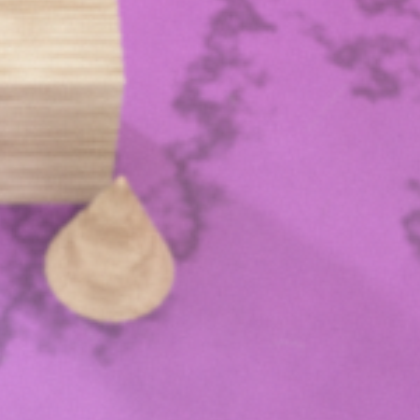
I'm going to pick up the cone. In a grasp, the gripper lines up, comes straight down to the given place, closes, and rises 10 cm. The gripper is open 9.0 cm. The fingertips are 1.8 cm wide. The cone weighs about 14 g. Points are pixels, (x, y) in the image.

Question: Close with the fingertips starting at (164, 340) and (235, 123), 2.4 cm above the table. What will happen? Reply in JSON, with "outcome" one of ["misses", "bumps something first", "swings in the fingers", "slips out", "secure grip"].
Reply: {"outcome": "misses"}
